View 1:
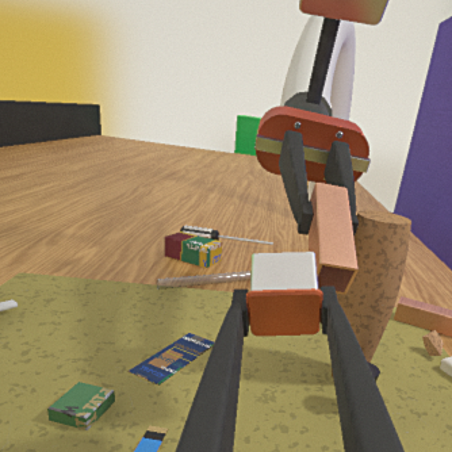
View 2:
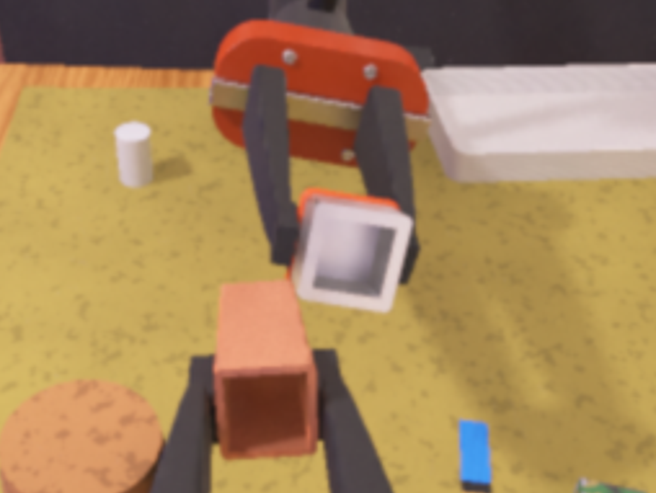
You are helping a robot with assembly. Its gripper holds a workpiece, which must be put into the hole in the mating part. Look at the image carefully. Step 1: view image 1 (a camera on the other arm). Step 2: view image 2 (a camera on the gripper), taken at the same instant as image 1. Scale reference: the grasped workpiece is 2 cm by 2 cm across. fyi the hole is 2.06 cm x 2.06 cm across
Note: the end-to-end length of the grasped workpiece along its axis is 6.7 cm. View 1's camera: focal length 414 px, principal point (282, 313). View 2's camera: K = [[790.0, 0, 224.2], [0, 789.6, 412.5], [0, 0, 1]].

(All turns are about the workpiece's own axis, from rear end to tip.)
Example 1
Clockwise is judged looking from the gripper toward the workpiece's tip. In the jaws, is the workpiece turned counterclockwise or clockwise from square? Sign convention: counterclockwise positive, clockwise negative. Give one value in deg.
0

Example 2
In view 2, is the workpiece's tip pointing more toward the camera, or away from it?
Away

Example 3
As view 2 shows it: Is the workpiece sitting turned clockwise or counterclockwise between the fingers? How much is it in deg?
0°
